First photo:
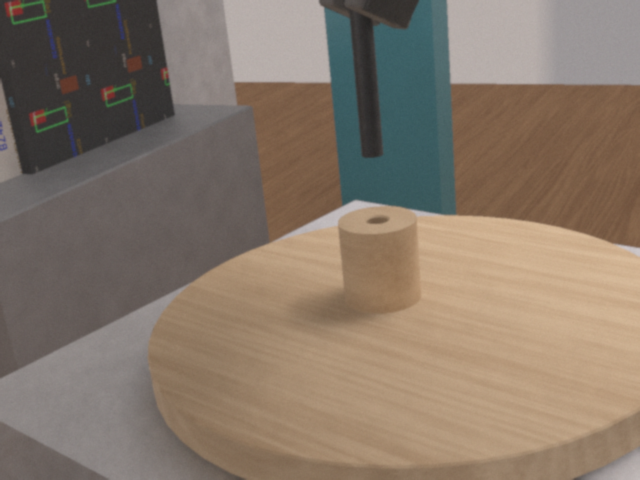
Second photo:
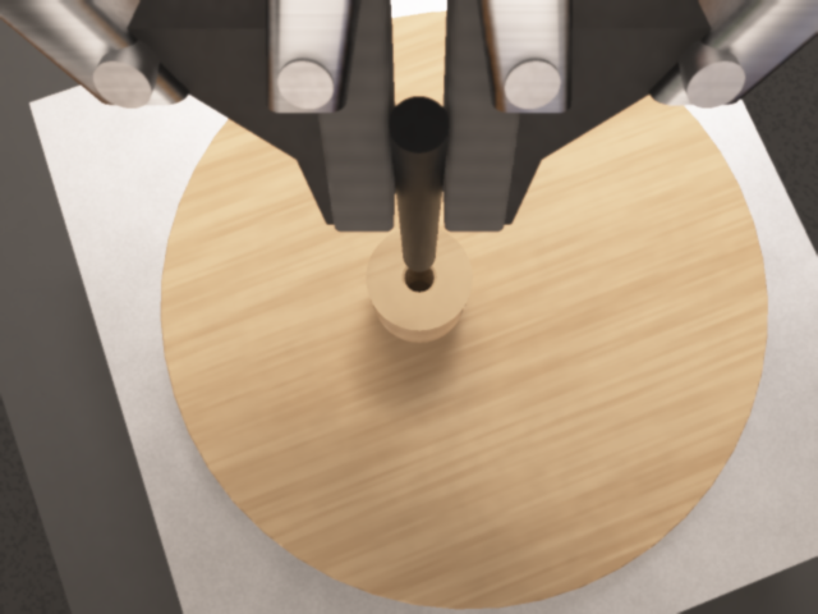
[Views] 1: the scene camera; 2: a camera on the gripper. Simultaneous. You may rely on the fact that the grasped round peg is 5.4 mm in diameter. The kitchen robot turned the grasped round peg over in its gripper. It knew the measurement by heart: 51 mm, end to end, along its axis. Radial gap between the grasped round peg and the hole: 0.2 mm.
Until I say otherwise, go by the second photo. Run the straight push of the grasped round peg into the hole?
Yes. It's lined up and straight, so slide it straight in.
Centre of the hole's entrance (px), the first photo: [377, 219]
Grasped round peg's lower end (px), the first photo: [372, 154]
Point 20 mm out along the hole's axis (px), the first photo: [371, 142]
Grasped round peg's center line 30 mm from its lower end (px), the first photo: [362, 31]
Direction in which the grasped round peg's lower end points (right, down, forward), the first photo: [0.10, 0.93, 0.36]
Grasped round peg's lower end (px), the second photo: [419, 255]
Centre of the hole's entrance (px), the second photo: [419, 277]
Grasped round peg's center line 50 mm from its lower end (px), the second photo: [419, 128]
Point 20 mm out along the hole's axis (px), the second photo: [419, 251]
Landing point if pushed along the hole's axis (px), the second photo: [419, 276]
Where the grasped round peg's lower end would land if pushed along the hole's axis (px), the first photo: [377, 219]
